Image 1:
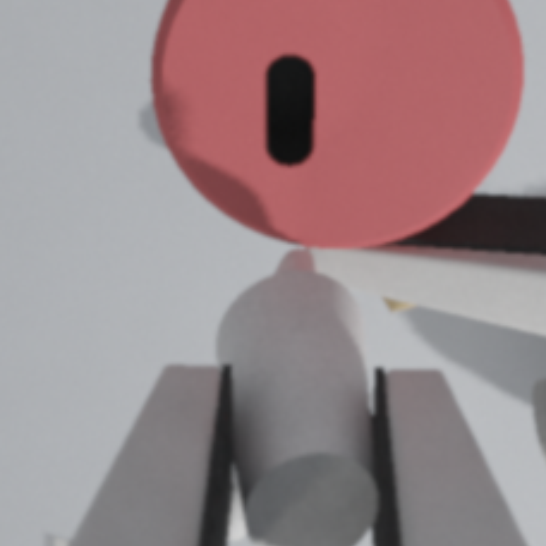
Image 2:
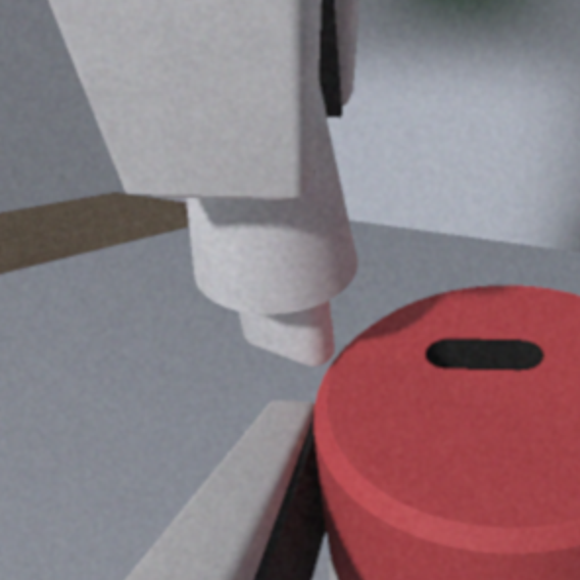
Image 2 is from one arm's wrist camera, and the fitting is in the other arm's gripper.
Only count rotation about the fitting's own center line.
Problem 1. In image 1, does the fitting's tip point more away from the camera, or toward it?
away
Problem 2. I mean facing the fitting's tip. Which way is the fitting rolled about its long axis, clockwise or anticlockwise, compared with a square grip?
anticlockwise
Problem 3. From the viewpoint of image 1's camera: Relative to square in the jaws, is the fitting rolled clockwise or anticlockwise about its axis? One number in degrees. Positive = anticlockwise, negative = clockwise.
-25
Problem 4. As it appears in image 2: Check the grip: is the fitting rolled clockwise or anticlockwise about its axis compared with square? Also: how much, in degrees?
clockwise, 25 deg
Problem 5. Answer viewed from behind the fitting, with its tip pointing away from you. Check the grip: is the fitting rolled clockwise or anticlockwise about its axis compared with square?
clockwise
